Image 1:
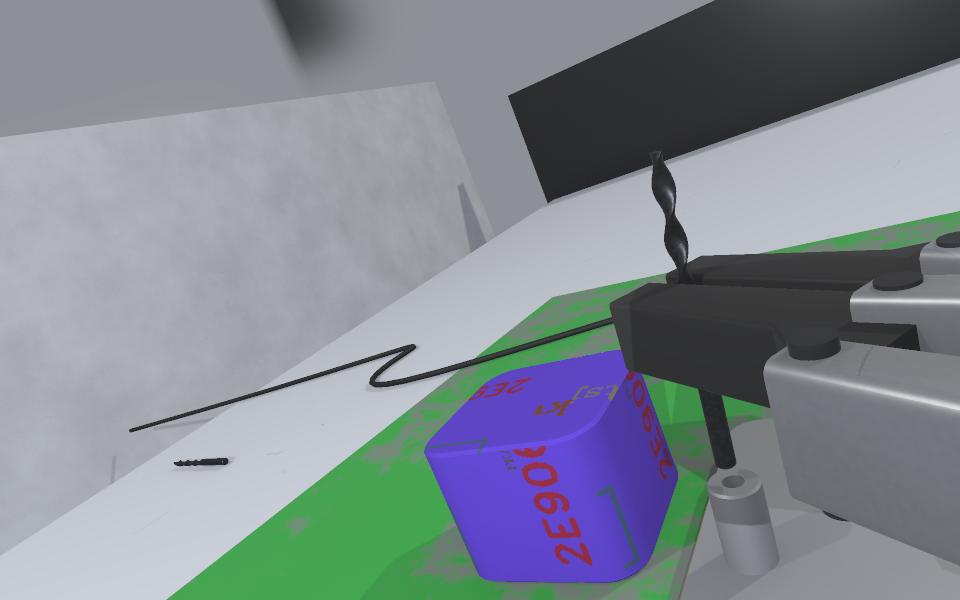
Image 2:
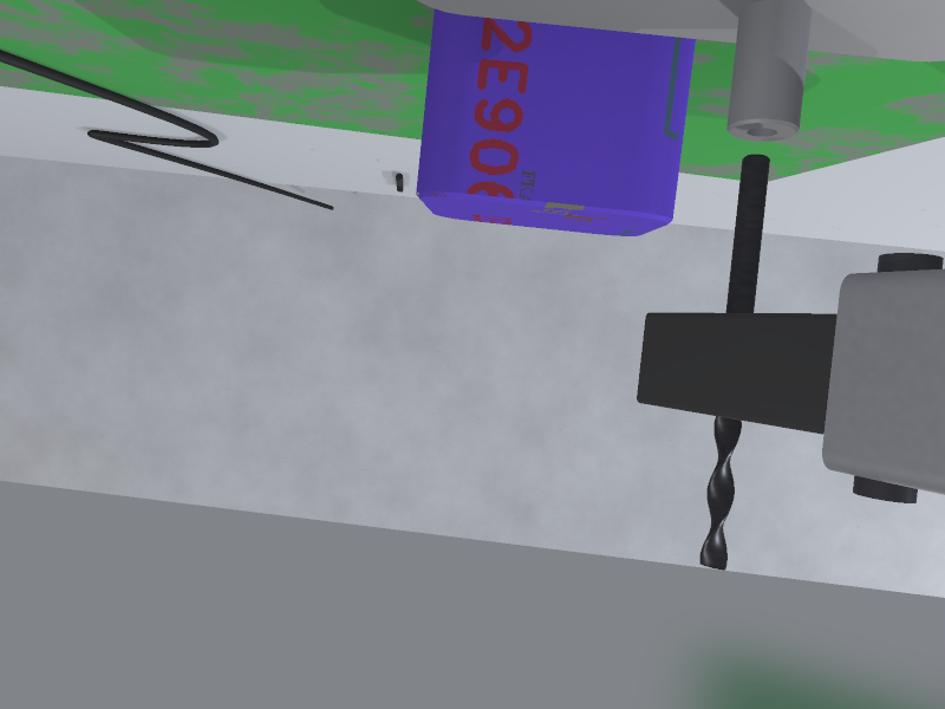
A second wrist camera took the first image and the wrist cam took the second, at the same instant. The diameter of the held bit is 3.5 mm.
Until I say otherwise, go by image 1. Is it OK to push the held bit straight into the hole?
Yes. It's lined up and straight, so push it straight in.
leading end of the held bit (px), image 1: (726, 464)
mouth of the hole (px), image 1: (733, 481)
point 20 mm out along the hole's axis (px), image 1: (707, 376)
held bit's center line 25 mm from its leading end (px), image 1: (695, 330)
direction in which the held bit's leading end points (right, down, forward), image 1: [0.29, 0.93, 0.24]
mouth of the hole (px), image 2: (762, 132)
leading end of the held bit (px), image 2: (756, 157)
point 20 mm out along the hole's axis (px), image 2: (745, 283)
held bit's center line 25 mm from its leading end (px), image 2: (736, 344)
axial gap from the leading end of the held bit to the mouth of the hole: 3.2 mm
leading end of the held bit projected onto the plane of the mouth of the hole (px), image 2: (759, 133)
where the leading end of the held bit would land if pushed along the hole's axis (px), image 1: (730, 480)
